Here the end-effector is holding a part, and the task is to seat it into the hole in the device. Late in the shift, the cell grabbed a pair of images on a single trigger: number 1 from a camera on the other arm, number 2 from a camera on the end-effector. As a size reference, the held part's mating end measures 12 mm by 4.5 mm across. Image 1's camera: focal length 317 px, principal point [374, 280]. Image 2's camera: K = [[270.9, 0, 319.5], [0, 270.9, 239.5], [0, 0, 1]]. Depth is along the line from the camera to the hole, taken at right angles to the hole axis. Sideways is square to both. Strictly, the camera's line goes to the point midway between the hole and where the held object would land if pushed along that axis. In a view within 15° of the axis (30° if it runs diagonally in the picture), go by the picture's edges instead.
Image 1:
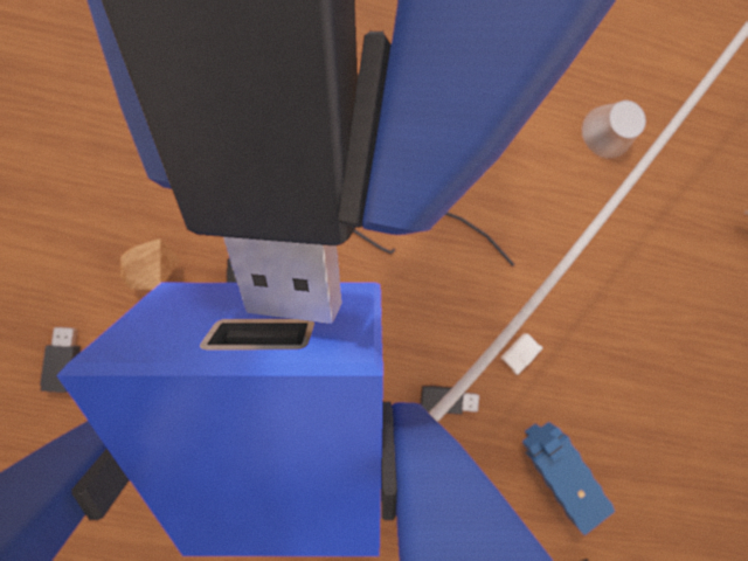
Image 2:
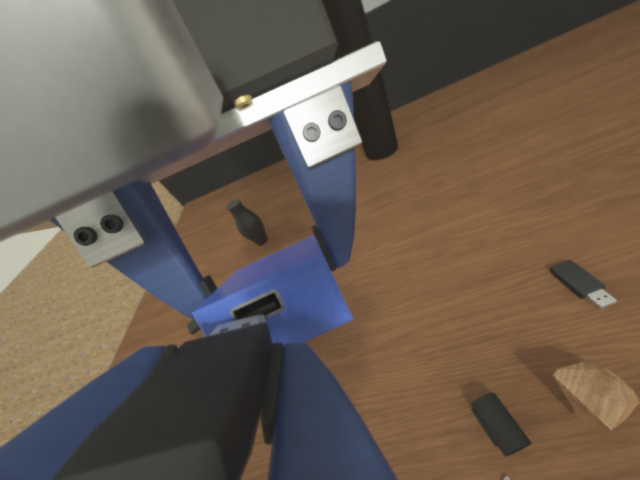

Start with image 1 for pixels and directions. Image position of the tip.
[295, 308]
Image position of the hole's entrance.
[259, 333]
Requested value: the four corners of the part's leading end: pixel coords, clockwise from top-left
[262, 294], [342, 303], [332, 325], [245, 314]
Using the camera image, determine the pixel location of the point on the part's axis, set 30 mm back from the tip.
[238, 23]
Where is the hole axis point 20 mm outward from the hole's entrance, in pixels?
[224, 180]
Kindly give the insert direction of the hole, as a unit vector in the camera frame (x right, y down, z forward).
[0.00, 0.87, 0.50]
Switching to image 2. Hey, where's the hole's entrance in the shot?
[257, 309]
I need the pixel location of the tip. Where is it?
[242, 327]
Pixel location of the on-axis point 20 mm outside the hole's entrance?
[240, 347]
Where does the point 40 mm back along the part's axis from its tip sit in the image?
[159, 463]
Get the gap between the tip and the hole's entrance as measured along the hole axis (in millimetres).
2.7 mm
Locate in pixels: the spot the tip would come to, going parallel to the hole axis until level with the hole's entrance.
[245, 323]
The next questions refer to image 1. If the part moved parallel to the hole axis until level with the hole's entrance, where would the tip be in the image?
[297, 324]
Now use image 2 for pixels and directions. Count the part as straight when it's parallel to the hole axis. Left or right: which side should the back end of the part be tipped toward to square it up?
Right
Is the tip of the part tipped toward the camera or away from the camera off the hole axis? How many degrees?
away, 3°
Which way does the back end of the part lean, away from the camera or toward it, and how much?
Toward the camera, 3 degrees.
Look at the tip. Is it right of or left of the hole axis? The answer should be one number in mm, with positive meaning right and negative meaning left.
-1.5
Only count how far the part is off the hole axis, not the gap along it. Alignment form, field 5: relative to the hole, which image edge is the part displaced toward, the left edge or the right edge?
Left edge
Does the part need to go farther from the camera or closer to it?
Closer to the camera, by 4.8 mm.
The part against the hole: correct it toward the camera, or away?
toward the camera
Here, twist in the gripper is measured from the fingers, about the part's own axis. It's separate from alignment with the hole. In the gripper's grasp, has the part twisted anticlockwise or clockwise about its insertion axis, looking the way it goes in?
Anticlockwise
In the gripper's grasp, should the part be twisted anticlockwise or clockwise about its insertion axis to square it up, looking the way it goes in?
Clockwise
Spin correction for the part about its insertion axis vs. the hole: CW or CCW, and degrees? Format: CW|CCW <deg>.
CCW 12
